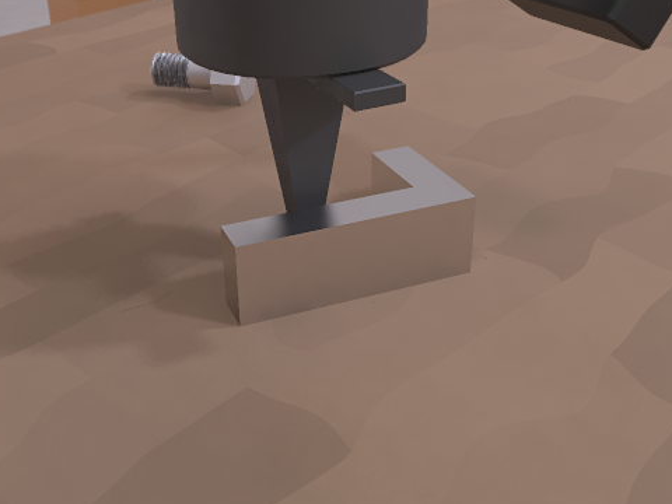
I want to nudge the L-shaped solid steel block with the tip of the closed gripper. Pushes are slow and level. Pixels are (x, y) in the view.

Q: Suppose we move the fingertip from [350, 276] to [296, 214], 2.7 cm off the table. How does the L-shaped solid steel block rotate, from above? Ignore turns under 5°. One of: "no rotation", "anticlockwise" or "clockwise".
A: clockwise
